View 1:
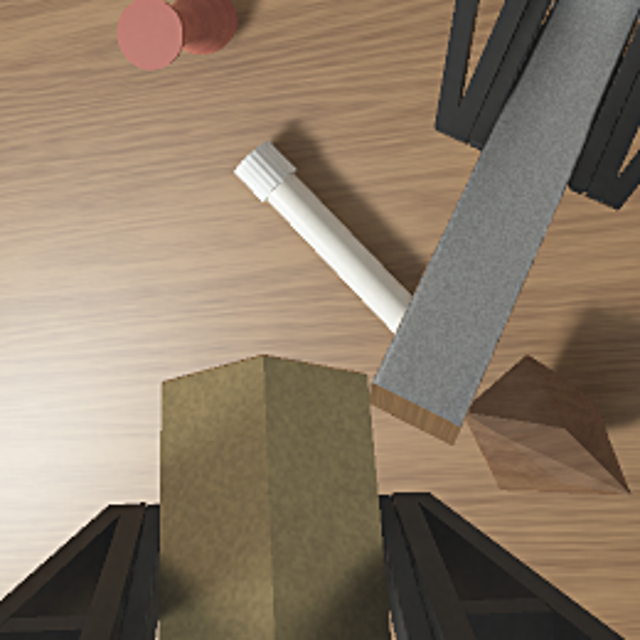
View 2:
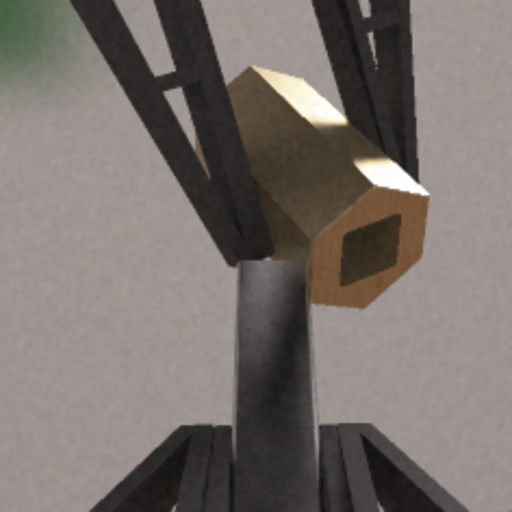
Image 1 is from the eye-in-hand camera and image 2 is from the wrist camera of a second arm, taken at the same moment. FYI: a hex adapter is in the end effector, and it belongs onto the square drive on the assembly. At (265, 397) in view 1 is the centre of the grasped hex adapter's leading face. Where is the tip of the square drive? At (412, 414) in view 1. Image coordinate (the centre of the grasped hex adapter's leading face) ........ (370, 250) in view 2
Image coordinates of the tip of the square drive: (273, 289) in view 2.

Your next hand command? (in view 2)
Tilt the hex adapter's back end 29° right and 12° farther from the camera, pivoting on its leading end. Shift the hex adapter 13.7 mm left and 1.3 mm farther from the camera. Then guide it straight on.
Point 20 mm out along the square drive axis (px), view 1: (324, 608)
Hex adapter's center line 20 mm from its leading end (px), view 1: (273, 613)
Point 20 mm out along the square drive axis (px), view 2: (272, 211)
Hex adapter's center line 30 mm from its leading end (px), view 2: (262, 138)
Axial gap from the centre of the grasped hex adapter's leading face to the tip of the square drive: 5.7 mm
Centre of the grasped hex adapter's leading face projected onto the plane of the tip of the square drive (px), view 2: (374, 274)
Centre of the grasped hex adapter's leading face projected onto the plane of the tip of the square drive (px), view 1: (290, 347)
